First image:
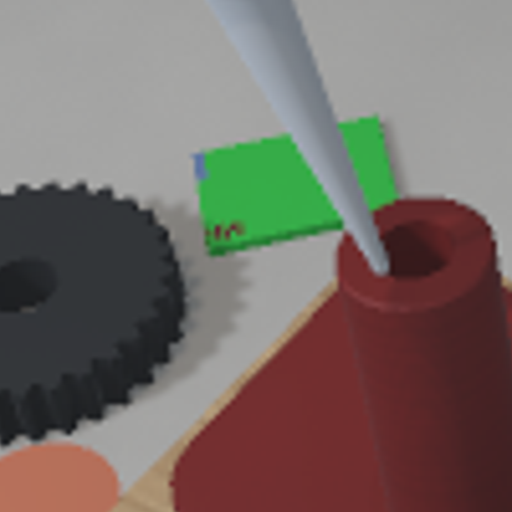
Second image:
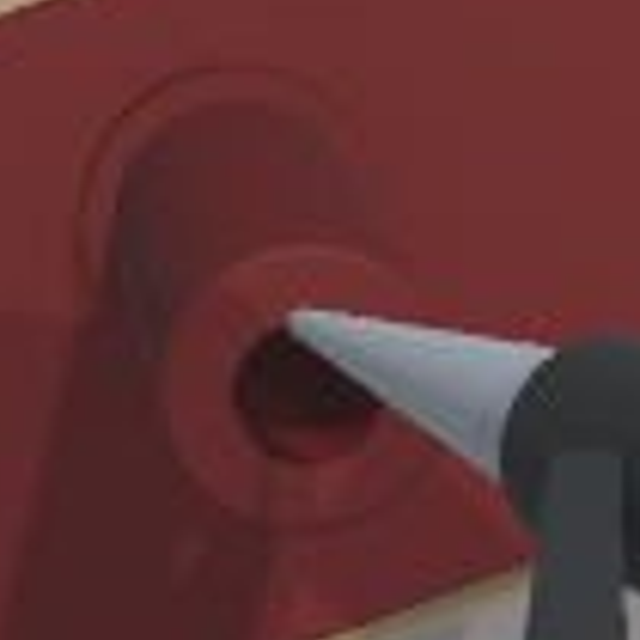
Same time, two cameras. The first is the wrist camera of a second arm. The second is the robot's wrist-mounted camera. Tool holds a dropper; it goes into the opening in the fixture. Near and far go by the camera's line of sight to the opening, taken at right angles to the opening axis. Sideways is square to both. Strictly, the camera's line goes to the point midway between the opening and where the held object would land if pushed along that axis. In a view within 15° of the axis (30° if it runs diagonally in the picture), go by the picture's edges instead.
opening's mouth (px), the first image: (414, 249)
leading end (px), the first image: (382, 269)
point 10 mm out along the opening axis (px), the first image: (402, 181)
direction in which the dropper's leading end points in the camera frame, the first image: [0.28, 0.79, 0.55]
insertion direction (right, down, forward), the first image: [0.04, 0.75, 0.66]
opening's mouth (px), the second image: (308, 393)
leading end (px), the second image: (301, 322)
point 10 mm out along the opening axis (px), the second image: (330, 446)
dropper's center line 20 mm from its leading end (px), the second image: (437, 378)
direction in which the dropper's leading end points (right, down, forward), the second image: [-0.42, -0.21, 0.88]
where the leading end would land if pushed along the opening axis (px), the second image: (300, 320)
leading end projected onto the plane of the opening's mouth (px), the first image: (382, 271)
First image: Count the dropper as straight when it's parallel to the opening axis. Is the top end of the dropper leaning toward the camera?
No
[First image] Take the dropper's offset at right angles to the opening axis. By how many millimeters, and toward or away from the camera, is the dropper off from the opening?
2 mm toward the camera.
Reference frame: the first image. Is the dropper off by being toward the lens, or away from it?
Toward the lens, 2 mm.
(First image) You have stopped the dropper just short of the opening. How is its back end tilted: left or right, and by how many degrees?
Left, 12°
